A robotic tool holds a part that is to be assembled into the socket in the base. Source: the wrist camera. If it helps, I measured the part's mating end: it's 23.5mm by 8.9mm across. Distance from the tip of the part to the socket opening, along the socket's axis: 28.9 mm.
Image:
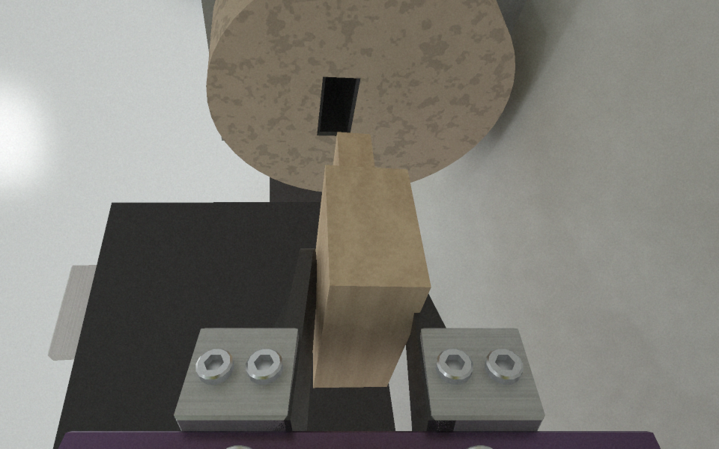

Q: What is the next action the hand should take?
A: Swing the part's rear end 9.8° to the far side, pivoting on its tip. Move the part 2 mm left and 7 mm to the far side. Then guide it straight in.
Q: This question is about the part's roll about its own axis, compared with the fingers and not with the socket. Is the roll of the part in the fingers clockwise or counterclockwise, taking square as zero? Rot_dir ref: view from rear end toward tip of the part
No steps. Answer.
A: Clockwise
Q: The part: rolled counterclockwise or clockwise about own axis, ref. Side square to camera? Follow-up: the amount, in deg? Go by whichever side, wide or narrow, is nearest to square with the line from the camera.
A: 10.4° clockwise
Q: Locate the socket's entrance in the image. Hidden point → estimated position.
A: (337, 108)
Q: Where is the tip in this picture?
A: (348, 164)
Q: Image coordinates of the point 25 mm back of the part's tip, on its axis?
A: (354, 232)
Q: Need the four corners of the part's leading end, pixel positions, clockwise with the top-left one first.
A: (337, 132), (369, 134), (357, 193), (329, 191)
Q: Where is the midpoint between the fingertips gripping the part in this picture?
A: (359, 259)
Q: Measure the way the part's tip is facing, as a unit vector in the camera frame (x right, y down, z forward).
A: [-0.07, -0.76, 0.65]
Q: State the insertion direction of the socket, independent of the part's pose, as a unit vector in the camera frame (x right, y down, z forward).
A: [-0.10, -0.85, 0.51]
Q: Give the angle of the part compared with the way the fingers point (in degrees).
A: 10.1
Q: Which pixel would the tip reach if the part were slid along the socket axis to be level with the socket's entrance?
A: (340, 91)
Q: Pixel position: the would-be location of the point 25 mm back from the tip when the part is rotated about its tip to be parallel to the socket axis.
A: (356, 241)
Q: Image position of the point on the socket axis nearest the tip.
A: (344, 180)
